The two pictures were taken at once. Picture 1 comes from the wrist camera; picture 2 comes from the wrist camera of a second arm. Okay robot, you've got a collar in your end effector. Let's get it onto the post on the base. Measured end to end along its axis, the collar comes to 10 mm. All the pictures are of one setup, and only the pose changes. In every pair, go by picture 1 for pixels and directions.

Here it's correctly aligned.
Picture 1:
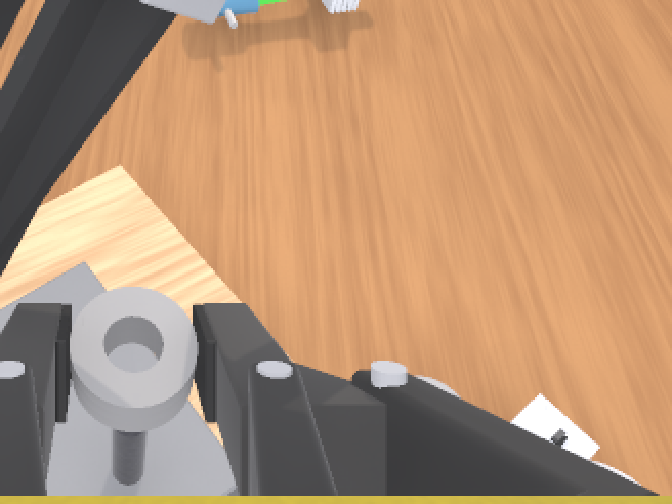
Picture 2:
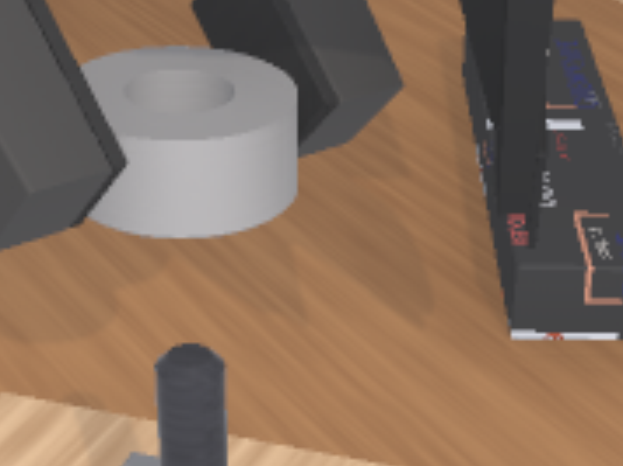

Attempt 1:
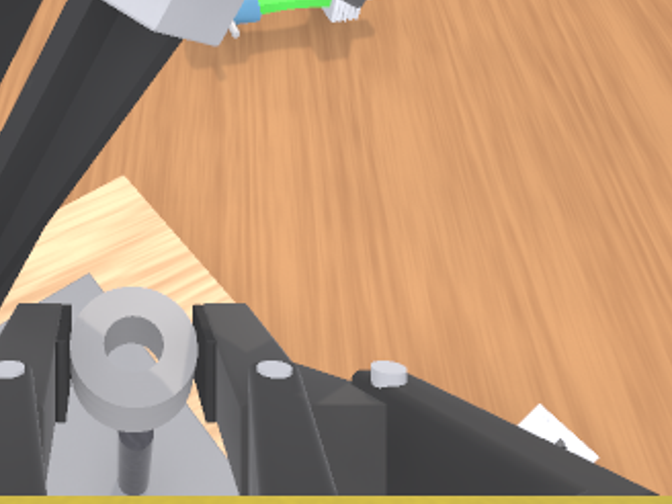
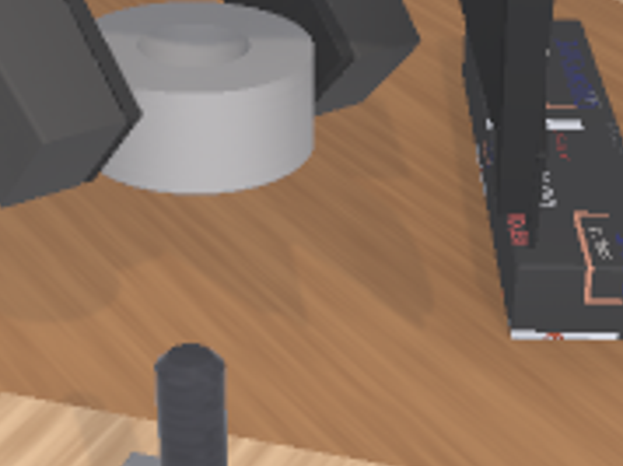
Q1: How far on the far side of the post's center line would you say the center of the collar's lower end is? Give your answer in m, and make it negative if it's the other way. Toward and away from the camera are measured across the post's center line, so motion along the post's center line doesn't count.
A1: 0.0007
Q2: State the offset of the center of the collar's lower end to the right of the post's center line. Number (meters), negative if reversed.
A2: -0.0014
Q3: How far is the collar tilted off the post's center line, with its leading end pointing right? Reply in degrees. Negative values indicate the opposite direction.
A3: -1
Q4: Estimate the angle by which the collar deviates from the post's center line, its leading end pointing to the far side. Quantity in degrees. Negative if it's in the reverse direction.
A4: 0
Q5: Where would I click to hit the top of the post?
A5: x=136, y=429
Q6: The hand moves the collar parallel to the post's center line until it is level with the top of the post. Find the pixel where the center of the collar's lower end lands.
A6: x=129, y=425
